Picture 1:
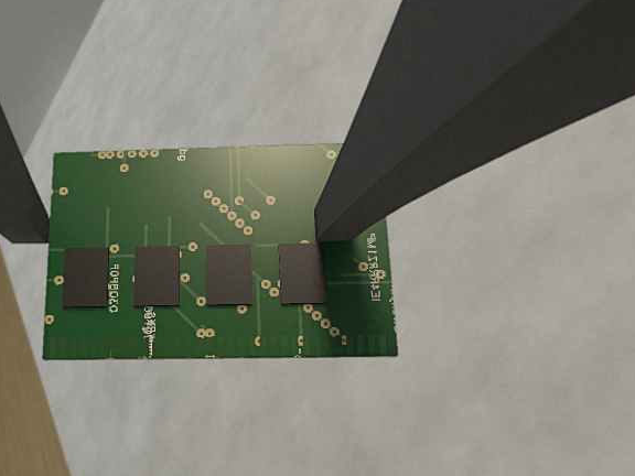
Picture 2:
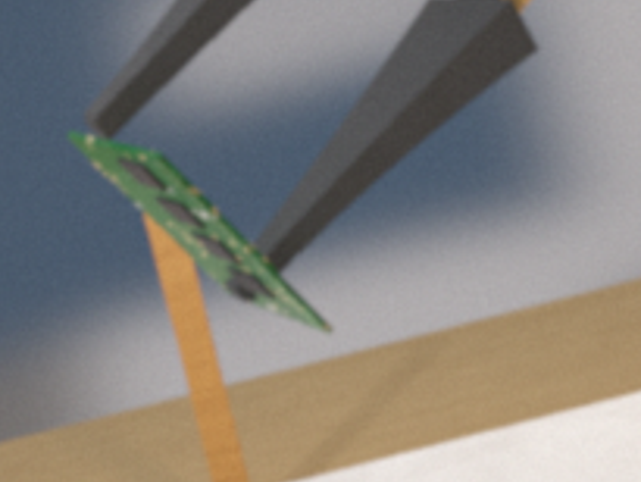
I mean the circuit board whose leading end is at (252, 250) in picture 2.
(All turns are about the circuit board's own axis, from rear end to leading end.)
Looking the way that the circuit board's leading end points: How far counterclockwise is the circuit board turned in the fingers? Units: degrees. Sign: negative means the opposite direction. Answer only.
-5
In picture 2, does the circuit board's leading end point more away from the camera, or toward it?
Toward
